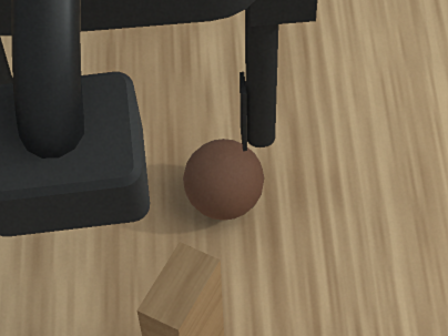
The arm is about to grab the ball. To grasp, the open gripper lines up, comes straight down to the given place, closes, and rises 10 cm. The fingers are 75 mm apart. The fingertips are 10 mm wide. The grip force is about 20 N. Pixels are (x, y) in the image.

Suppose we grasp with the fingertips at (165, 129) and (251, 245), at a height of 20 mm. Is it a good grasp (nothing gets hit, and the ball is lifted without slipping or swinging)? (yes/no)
yes
